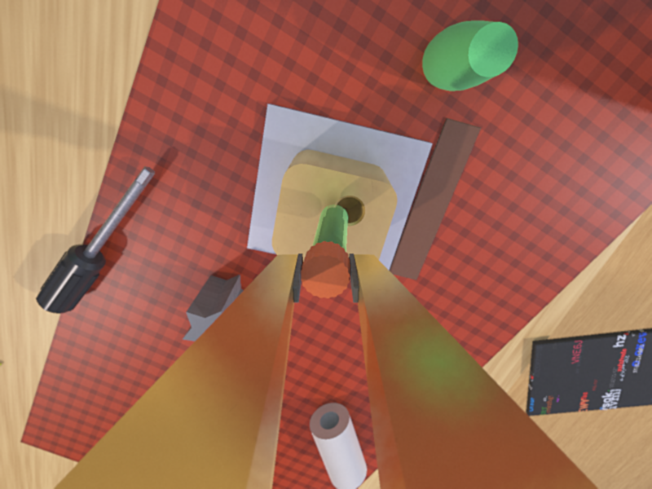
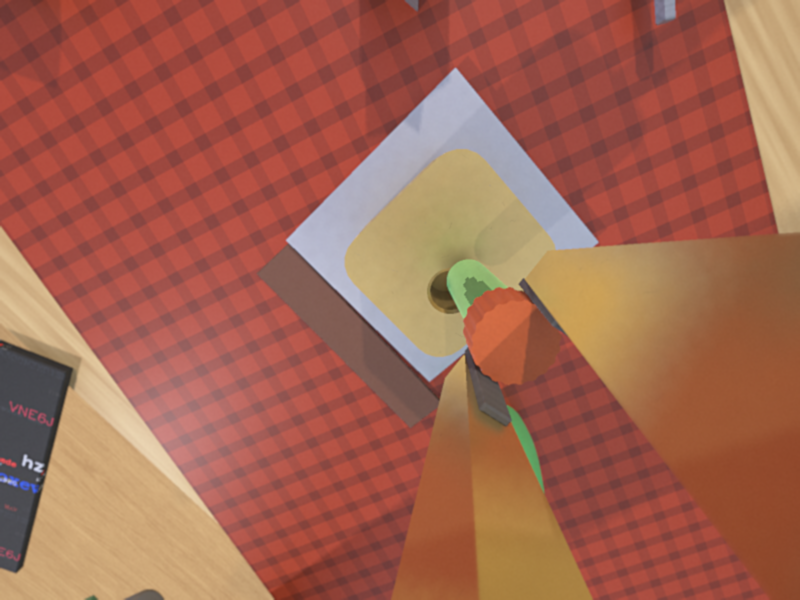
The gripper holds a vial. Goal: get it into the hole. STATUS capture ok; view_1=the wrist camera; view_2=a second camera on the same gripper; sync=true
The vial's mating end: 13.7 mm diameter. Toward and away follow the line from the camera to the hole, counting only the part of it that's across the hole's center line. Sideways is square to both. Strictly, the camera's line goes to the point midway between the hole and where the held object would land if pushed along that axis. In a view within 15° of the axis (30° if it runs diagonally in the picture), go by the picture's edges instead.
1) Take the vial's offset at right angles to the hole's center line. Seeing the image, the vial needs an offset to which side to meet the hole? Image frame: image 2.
The left
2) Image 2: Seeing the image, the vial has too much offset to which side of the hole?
The right
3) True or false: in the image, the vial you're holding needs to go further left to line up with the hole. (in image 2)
True
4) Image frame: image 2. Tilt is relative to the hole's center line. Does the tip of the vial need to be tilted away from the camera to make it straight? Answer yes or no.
no
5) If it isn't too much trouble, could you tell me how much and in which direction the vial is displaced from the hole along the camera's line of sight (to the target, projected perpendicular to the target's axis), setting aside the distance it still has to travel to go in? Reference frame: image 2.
4.2 mm toward the camera
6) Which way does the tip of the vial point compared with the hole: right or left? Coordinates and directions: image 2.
Left
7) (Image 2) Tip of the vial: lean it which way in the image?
Right
